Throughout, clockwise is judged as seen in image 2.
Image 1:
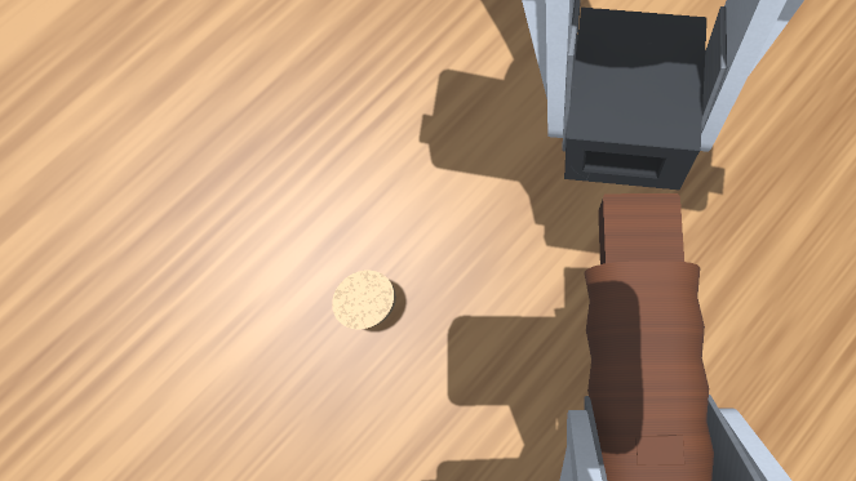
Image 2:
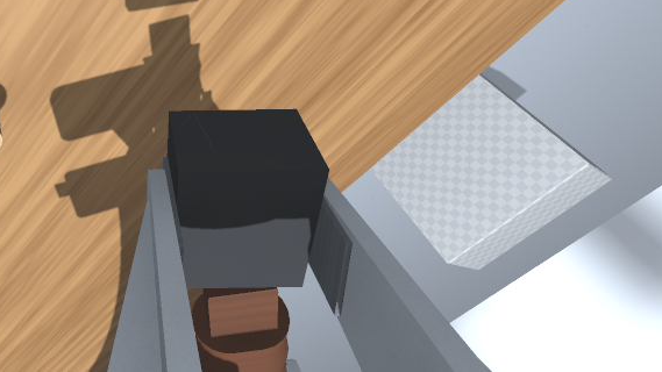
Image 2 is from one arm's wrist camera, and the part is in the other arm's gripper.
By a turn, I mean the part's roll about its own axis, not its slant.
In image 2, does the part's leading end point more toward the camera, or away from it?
Toward
